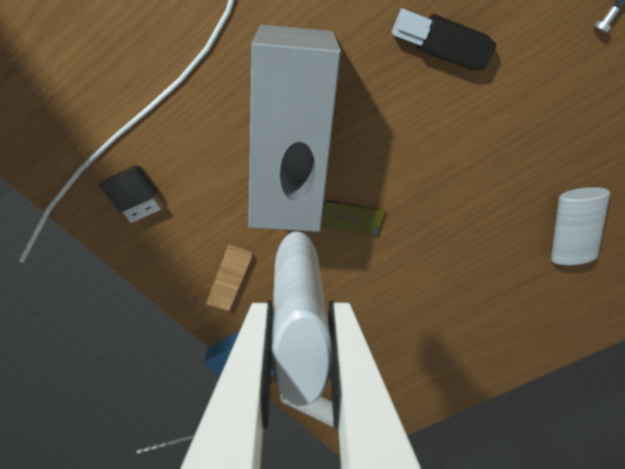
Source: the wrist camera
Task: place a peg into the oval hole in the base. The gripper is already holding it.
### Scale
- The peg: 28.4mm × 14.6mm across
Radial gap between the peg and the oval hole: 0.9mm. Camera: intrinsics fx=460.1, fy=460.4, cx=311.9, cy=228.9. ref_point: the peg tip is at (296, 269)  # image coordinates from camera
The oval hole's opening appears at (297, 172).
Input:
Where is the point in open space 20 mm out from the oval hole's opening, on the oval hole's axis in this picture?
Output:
(297, 192)
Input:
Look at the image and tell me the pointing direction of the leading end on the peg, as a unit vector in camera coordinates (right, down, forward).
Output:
[-0.06, -0.39, 0.92]
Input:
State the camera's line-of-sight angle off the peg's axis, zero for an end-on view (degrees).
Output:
28°
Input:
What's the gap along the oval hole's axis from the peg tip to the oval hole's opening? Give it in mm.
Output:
71 mm
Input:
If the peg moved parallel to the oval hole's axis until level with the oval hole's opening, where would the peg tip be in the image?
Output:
(297, 177)
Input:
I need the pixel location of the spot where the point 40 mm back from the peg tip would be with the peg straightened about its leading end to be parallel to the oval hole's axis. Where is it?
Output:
(296, 362)
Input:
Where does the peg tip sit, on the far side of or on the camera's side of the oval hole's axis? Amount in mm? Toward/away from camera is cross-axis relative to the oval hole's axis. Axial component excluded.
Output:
Far side, 3 mm
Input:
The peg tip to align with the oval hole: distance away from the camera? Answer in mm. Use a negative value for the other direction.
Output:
-3
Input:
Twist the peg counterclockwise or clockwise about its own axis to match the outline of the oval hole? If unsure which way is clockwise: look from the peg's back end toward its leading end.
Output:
Clockwise
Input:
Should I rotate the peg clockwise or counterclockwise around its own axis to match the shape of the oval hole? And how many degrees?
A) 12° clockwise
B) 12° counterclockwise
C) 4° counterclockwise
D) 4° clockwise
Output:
D
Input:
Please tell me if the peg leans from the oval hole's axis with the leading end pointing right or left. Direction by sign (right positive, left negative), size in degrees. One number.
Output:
-2
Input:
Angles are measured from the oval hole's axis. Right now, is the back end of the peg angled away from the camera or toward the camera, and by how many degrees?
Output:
Toward the camera, 9 degrees
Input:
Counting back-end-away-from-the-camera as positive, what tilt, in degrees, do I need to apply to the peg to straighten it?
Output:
9 degrees
